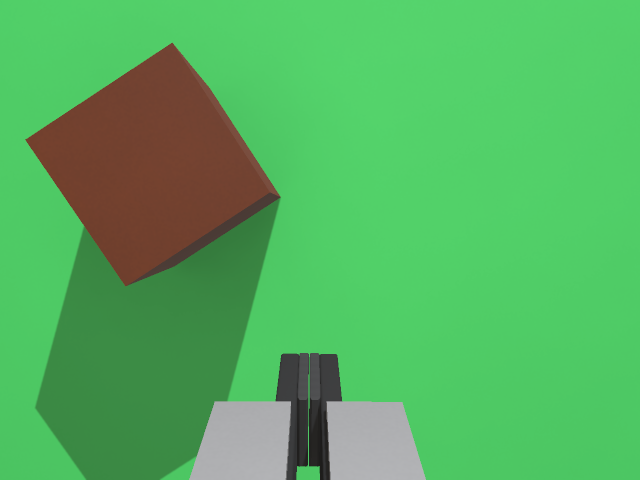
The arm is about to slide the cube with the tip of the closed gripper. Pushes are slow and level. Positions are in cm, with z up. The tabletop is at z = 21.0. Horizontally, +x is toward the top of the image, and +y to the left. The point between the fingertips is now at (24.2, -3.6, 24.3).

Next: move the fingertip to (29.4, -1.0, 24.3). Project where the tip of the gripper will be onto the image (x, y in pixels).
(199, 167)

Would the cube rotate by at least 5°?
Yes

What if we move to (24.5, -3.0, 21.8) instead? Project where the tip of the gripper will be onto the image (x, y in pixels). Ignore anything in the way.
(290, 342)

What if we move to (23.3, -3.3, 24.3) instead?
(298, 418)

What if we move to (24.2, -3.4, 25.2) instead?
(300, 398)
